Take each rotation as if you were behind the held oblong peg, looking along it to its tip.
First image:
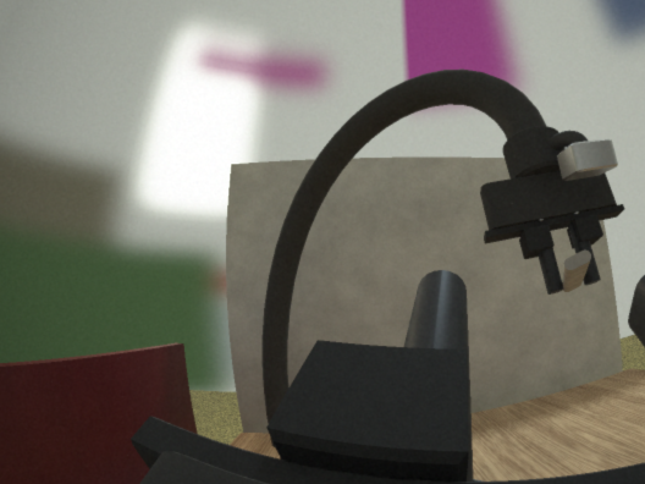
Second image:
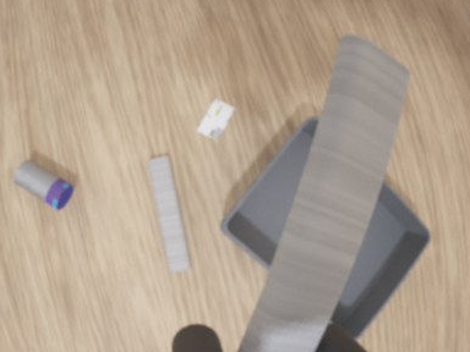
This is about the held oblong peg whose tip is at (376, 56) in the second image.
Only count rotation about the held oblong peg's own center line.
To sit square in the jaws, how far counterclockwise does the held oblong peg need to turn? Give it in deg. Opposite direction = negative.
10

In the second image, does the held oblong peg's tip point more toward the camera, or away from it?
Away

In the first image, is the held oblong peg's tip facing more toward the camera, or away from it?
Toward

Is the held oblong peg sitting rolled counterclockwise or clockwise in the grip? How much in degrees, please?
10 deg clockwise
